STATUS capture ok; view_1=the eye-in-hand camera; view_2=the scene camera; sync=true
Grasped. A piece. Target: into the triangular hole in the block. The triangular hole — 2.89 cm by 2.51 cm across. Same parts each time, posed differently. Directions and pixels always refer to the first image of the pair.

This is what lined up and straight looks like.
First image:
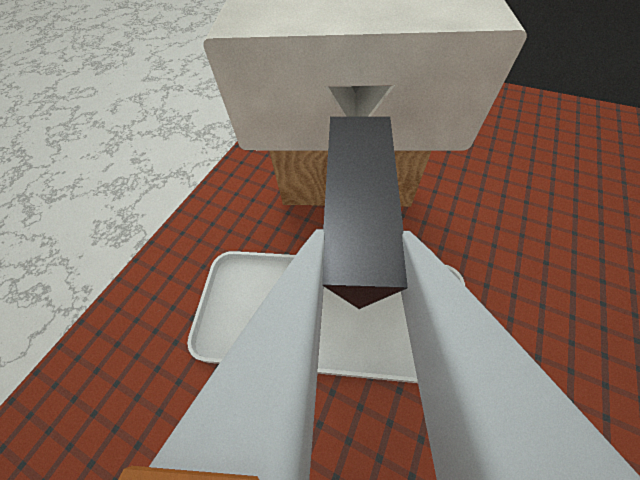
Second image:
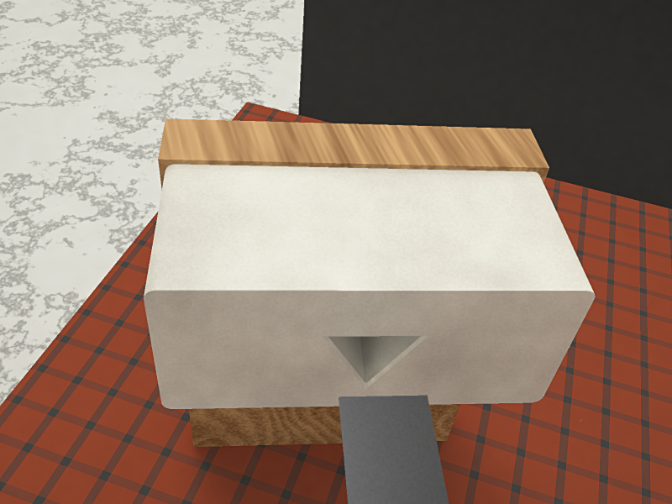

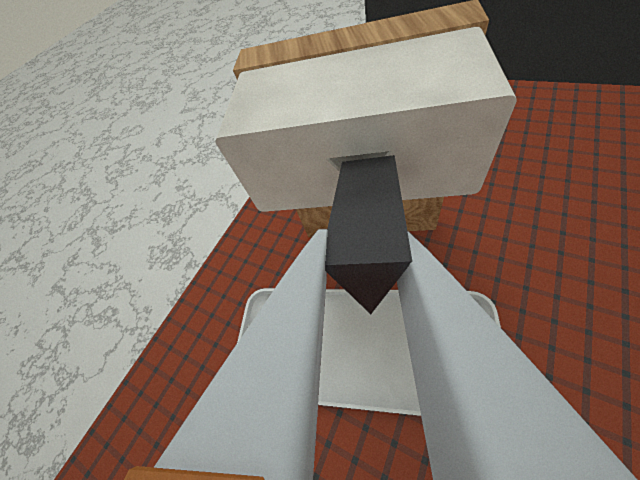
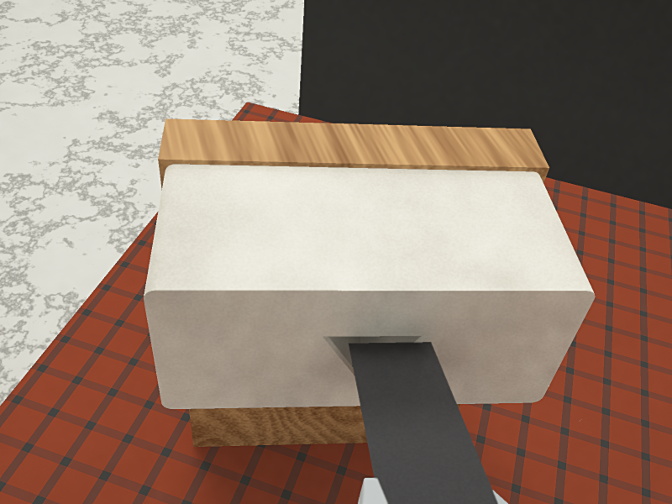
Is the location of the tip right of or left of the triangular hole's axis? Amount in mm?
Right, 4.8 mm

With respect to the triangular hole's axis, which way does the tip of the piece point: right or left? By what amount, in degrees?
Right, 2 degrees

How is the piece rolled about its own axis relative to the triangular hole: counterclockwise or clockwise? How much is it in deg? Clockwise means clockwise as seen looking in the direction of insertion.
Counterclockwise, 1 degree

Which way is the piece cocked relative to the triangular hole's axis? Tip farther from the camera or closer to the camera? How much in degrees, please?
Farther, 22 degrees
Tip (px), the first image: [369, 172]
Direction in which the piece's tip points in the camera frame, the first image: [0.15, -0.60, 0.78]

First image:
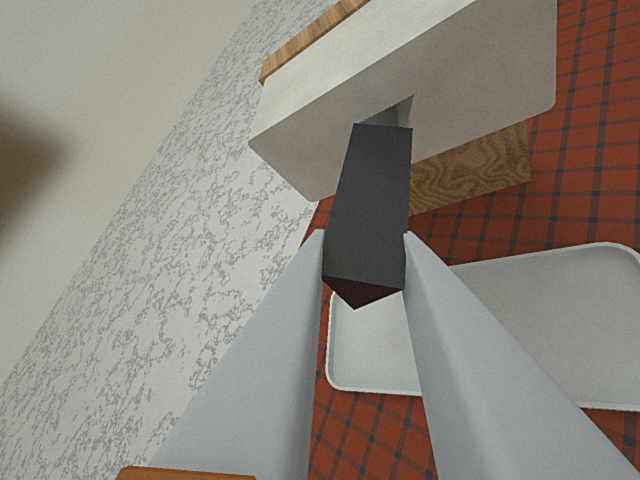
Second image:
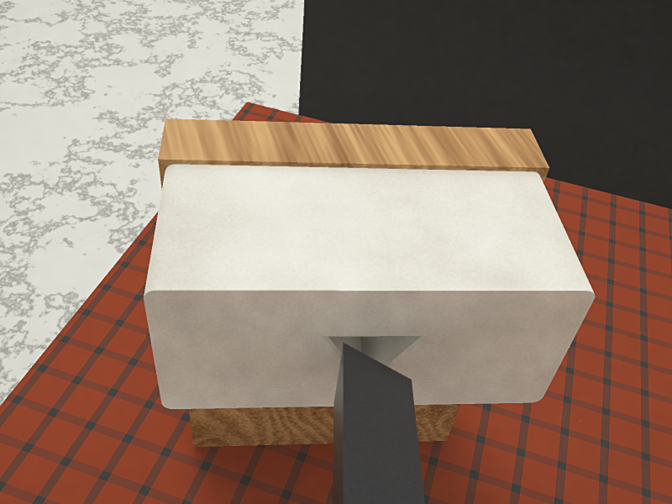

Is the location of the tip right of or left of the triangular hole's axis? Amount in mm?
Left, 4.5 mm

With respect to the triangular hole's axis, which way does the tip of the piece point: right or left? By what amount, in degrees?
Right, 8 degrees

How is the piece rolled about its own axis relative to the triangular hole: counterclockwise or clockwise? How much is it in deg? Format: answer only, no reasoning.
Clockwise, 32 degrees

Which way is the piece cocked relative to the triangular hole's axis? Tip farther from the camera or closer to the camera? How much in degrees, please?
Farther, 6 degrees
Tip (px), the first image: [380, 140]
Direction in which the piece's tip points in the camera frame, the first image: [0.21, -0.80, 0.56]

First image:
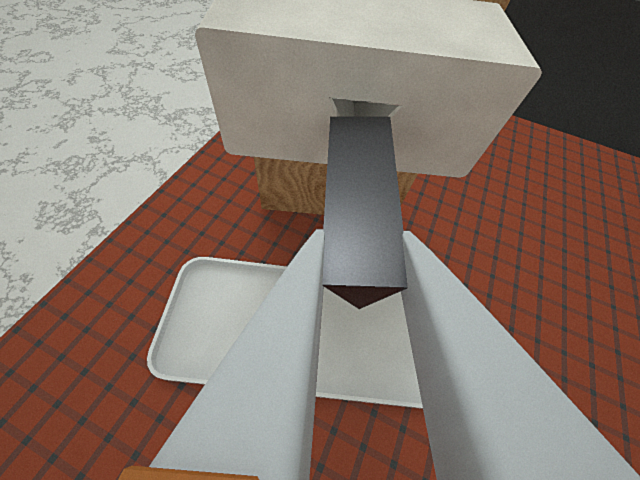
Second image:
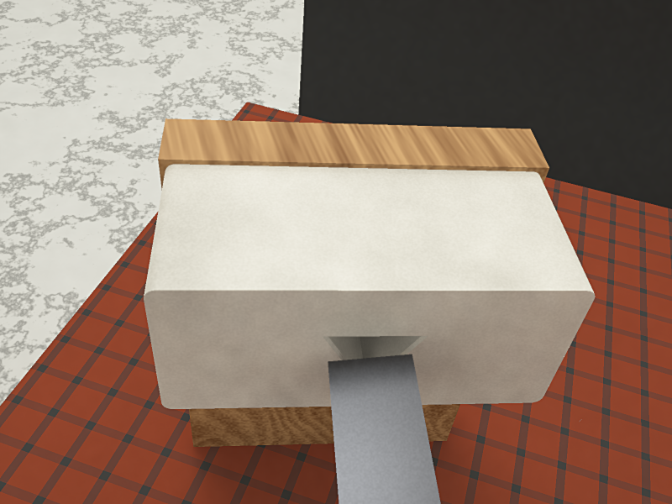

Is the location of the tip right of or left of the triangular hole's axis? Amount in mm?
Left, 1.4 mm

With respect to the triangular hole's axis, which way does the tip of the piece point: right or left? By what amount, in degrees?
0 degrees

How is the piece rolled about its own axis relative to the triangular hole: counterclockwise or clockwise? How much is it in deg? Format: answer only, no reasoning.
Counterclockwise, 7 degrees

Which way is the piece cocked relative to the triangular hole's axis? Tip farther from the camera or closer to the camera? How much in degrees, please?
0 degrees

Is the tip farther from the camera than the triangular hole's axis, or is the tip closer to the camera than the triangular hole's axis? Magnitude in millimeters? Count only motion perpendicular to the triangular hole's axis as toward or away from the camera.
Farther, 1.8 mm
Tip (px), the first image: [358, 131]
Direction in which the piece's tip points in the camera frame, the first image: [0.06, -0.86, 0.51]

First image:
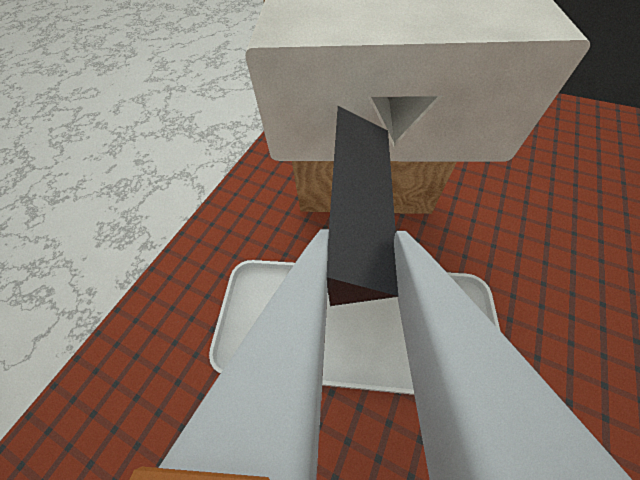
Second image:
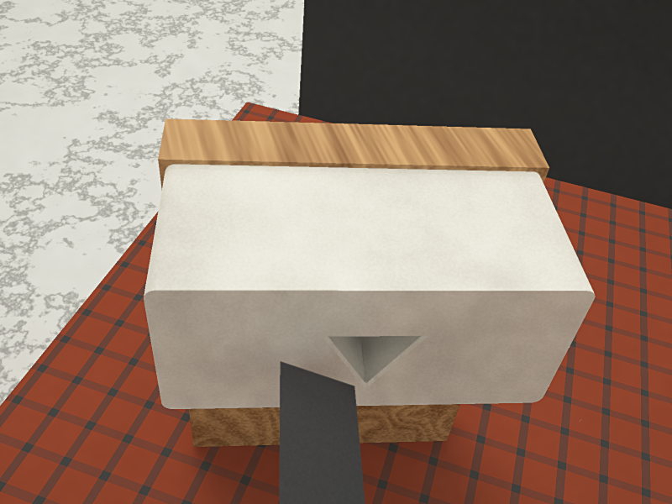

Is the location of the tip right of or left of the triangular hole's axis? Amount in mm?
Left, 20.9 mm

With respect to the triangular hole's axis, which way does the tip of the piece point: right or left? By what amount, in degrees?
Right, 1 degree

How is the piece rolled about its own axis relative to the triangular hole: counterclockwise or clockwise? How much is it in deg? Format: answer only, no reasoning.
Clockwise, 28 degrees
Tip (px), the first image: [354, 131]
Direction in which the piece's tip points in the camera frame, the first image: [0.08, -0.85, 0.51]

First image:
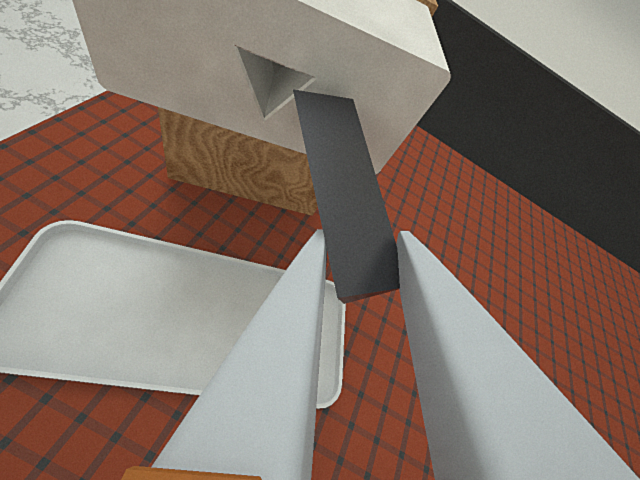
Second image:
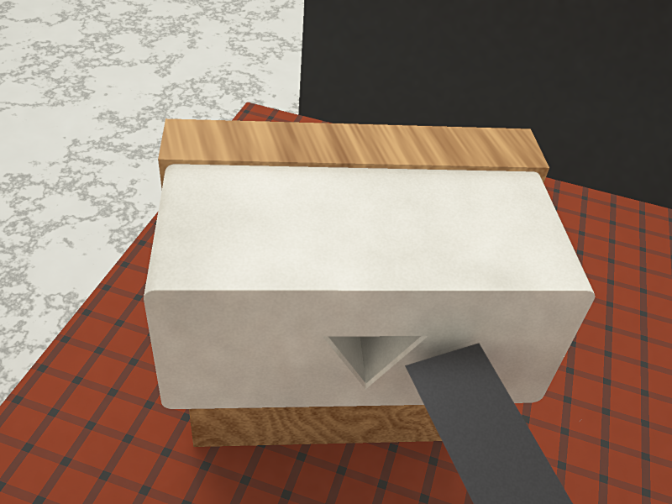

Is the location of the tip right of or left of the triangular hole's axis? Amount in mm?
Right, 19.6 mm

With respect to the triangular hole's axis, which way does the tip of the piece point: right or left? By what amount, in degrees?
Left, 17 degrees

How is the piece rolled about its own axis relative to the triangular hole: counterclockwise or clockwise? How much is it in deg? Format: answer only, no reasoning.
0 degrees

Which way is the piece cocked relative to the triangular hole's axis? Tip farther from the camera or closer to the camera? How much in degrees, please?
Closer, 9 degrees

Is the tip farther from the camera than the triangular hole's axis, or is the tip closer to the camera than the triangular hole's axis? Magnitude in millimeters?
Farther, 2.2 mm
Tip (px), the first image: [317, 108]
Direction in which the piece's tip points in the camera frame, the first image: [-0.19, -0.93, 0.31]
